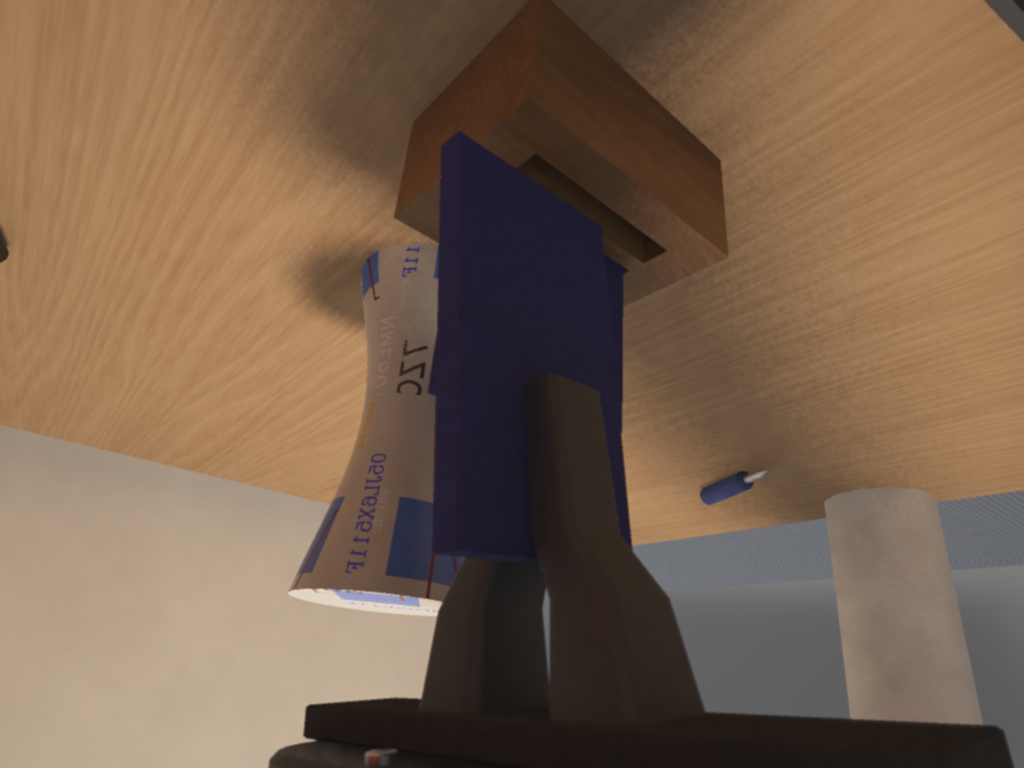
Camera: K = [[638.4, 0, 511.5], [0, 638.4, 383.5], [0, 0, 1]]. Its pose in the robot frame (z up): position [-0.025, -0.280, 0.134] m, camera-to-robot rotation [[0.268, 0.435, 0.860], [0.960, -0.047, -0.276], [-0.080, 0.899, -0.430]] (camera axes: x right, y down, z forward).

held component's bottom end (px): (528, 188)

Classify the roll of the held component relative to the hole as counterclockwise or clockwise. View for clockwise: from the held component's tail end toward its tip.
clockwise

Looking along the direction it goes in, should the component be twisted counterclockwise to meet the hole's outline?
Yes.
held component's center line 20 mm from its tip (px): (532, 269)

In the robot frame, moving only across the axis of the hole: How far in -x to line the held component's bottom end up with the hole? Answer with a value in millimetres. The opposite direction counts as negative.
-17.3
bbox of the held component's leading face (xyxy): [440, 129, 601, 235]

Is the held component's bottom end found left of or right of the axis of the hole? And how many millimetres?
left, 15.1 mm

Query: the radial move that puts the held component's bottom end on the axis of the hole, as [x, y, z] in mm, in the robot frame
[17.3, 11.3, 0.0]

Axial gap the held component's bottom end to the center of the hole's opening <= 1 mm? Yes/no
no
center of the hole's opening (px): (595, 214)
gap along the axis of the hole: 6.1 mm

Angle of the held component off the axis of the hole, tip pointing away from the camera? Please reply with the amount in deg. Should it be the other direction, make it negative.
-3
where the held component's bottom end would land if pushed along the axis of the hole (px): (530, 167)

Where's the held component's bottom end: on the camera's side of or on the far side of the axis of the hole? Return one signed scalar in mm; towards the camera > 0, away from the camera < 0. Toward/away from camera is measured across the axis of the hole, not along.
14.1

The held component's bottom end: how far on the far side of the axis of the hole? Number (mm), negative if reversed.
-14.1

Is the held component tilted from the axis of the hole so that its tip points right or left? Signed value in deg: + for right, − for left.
-6
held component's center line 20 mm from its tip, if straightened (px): (521, 266)

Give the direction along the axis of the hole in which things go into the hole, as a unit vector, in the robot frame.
[0.00, 0.00, -1.00]
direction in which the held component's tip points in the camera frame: [-0.03, -0.92, 0.39]

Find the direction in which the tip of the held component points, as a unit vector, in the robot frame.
[-0.08, -0.09, -0.99]
